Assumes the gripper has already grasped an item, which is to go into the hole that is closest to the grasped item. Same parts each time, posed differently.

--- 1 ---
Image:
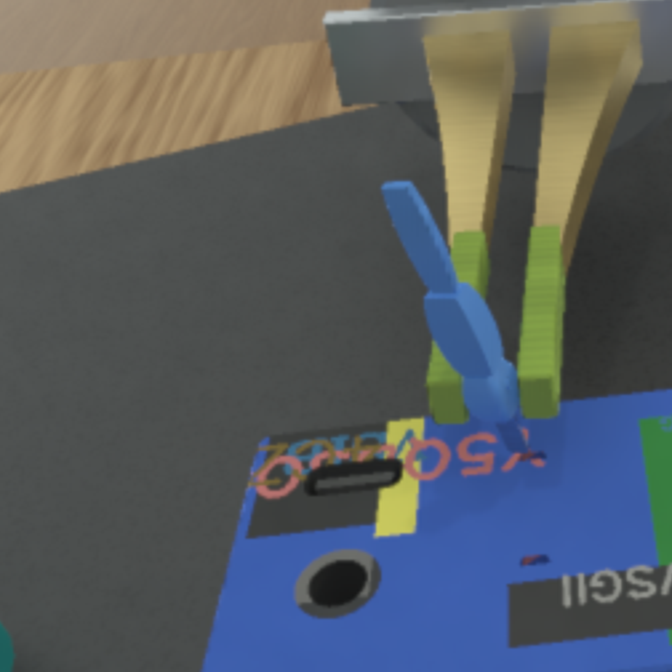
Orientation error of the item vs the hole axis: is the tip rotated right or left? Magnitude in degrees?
right, 13 deg
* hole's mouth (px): (531, 456)

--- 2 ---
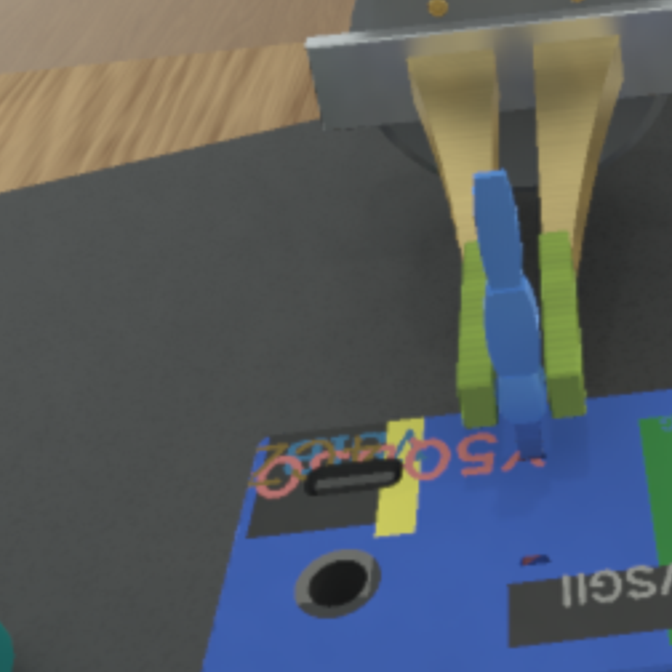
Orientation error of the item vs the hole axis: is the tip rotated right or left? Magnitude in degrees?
0 deg
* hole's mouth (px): (531, 456)

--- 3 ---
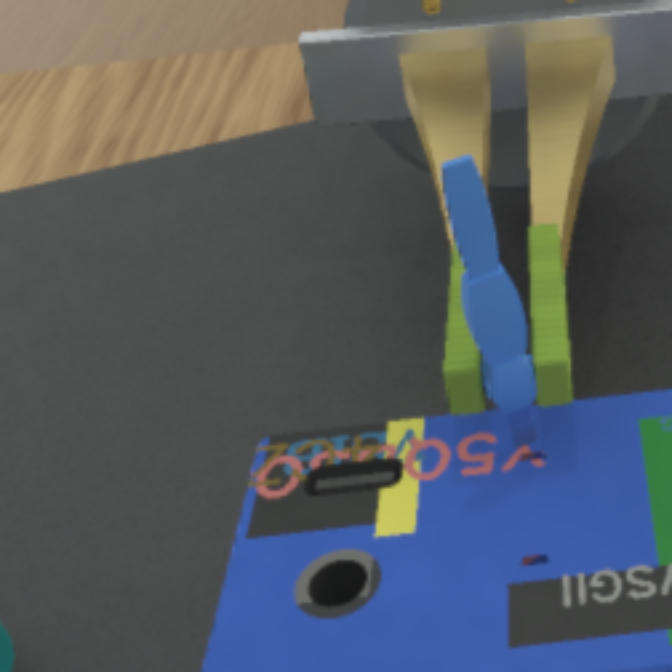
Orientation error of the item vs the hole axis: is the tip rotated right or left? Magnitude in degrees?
right, 4 deg
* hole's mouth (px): (531, 456)

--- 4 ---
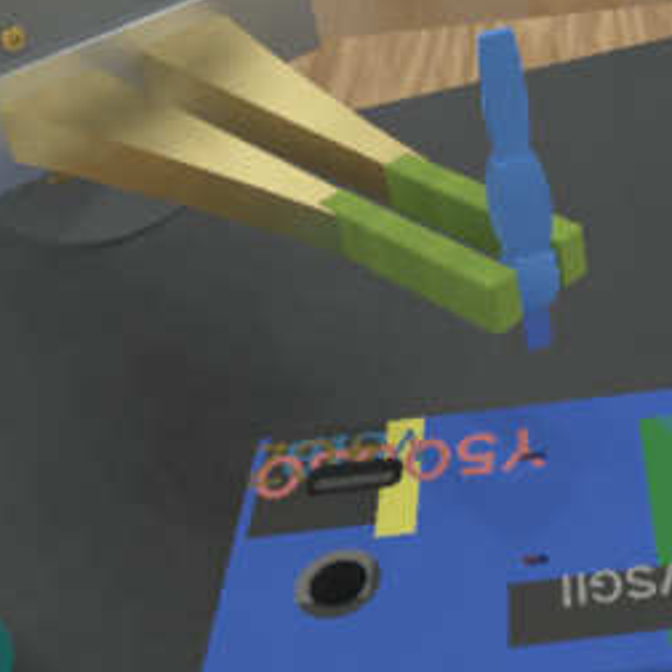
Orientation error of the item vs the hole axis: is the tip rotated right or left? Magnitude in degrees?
0 deg
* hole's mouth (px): (531, 456)

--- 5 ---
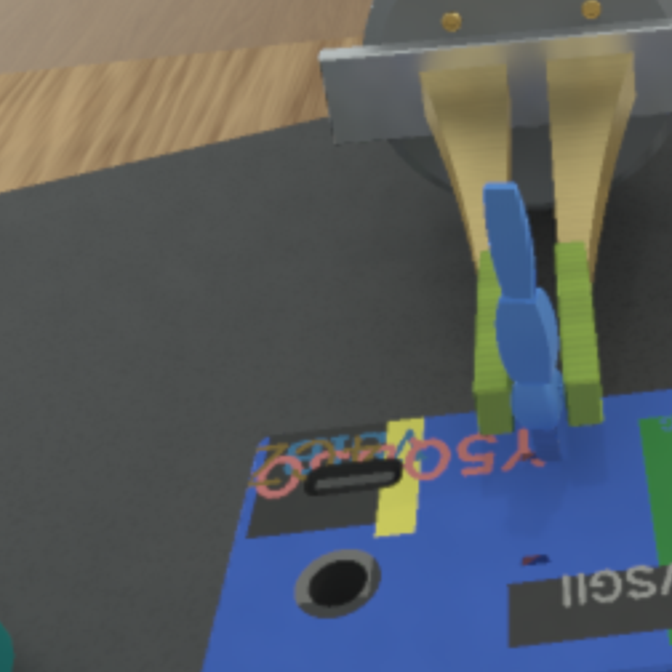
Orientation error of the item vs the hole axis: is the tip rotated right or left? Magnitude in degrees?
right, 2 deg
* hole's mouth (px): (531, 456)

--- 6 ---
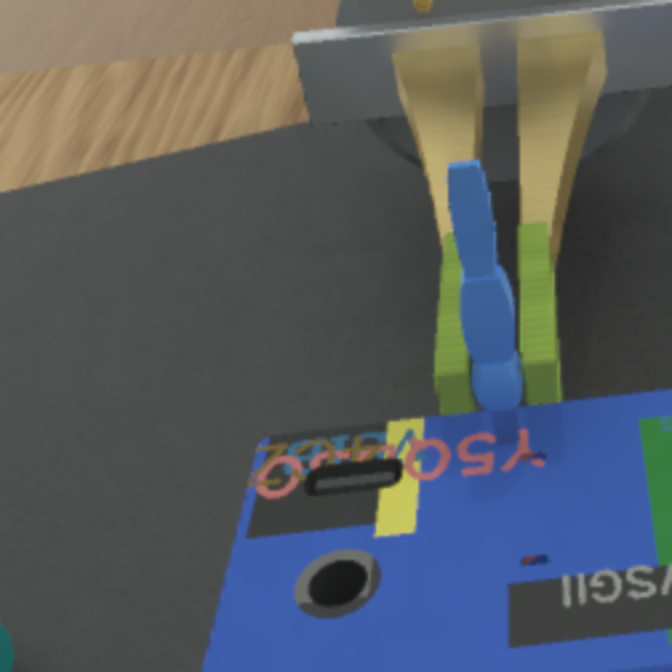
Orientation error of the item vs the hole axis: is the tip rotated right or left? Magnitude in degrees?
0 deg
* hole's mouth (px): (531, 456)

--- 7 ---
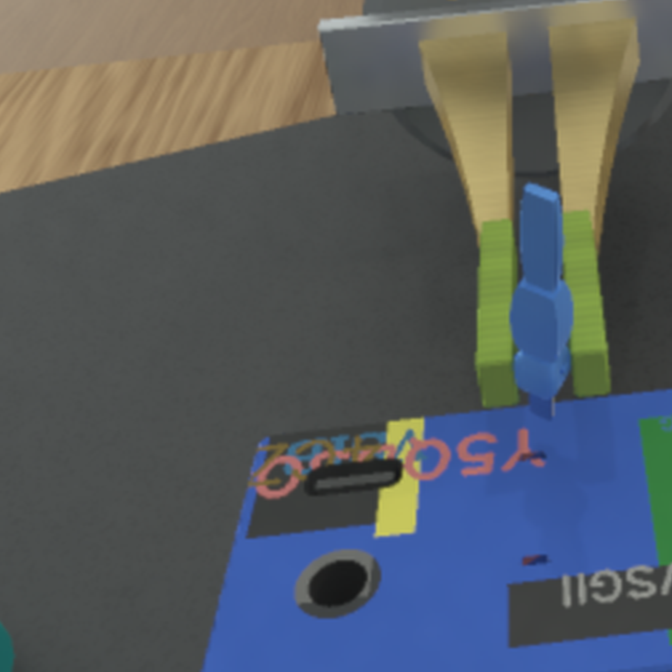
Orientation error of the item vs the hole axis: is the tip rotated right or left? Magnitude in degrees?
left, 4 deg
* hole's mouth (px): (531, 456)

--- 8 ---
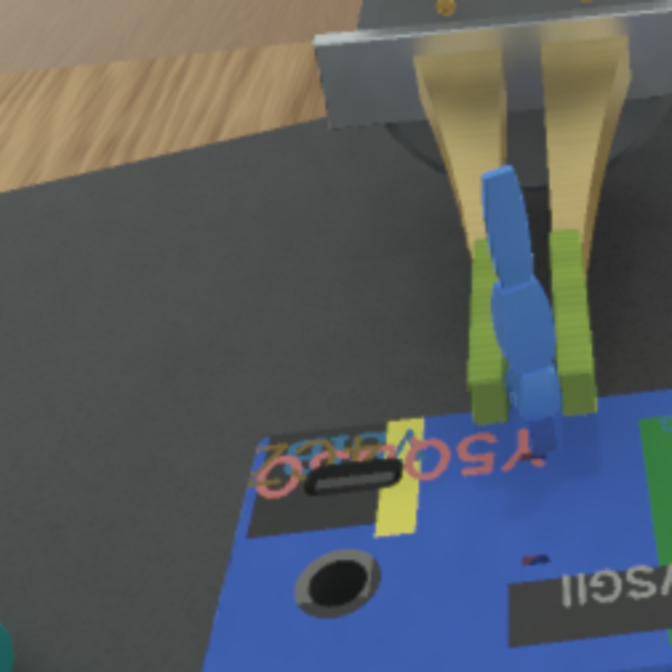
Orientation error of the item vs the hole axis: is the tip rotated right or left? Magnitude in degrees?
right, 1 deg
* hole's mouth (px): (531, 456)
